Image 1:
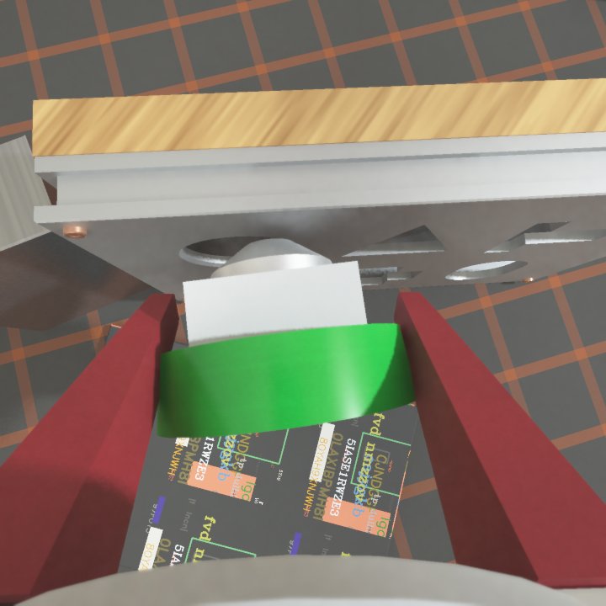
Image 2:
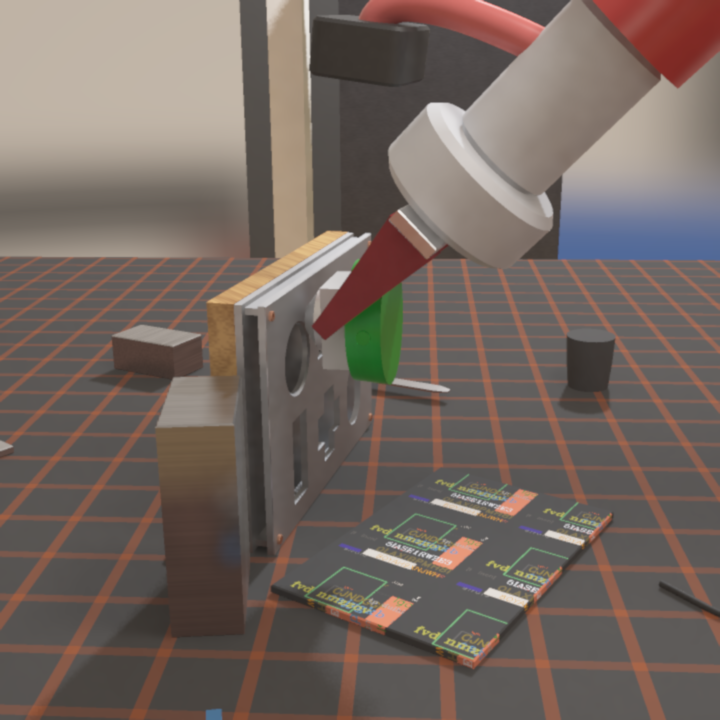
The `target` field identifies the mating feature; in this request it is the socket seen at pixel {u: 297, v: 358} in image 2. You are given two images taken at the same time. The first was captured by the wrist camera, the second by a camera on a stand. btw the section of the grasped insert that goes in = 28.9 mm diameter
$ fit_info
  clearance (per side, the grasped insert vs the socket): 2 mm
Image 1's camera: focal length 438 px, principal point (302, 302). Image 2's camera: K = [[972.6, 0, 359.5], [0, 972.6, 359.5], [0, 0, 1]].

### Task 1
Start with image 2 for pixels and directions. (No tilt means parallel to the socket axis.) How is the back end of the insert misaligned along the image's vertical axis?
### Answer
Tilted up
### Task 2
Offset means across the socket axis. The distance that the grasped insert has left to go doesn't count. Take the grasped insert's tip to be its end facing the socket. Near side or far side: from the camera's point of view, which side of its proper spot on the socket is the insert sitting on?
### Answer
Far side
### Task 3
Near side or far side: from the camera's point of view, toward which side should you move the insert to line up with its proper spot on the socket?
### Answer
Near side
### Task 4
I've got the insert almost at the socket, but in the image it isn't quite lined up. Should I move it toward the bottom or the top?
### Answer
bottom
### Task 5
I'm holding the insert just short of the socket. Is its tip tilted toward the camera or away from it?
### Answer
Toward the camera.
